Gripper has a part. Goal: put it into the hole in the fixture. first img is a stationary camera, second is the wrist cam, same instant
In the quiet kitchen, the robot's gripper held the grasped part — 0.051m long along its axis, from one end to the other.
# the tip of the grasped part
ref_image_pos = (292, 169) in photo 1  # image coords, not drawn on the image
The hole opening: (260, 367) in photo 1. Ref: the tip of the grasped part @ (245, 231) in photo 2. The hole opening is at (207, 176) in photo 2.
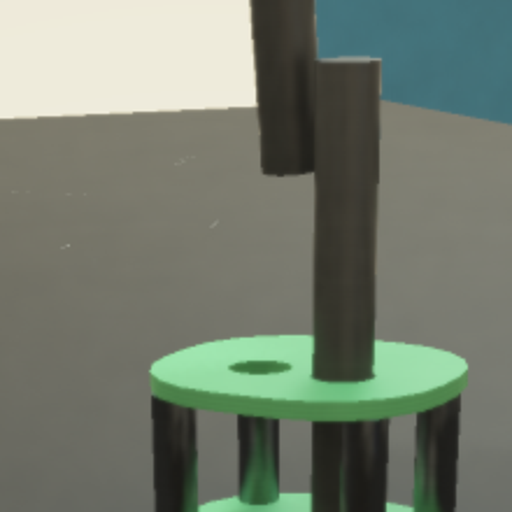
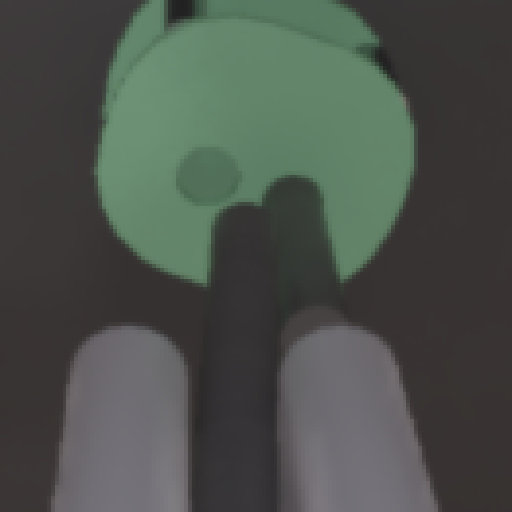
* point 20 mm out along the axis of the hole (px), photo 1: (259, 176)
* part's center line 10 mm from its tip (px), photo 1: (286, 68)
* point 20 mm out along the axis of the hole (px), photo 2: (212, 253)
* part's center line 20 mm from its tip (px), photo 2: (240, 344)
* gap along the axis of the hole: 20.4 mm
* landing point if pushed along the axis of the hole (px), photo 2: (237, 155)
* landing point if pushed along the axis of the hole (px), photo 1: (292, 362)
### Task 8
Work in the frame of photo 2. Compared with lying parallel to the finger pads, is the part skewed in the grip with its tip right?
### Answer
yes
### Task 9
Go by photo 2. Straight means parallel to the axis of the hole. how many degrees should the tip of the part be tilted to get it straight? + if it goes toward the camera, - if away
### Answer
-4°
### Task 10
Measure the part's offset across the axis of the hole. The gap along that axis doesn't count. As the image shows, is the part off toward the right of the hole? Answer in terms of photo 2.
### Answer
Yes
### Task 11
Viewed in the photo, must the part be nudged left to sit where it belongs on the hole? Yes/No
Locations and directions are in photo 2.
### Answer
Yes
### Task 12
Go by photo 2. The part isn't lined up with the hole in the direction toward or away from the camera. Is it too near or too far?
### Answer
Too near
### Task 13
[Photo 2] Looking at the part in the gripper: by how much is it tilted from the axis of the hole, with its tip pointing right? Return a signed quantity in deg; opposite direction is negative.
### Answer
4
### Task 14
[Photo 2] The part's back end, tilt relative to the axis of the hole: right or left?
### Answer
left
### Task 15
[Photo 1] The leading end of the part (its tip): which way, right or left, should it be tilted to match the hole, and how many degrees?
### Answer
Left, 4°
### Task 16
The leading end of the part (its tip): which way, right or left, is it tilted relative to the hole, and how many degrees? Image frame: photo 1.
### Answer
Right, 4°
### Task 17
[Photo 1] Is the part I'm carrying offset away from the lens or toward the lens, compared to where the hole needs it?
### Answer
It's offset away from the lens.
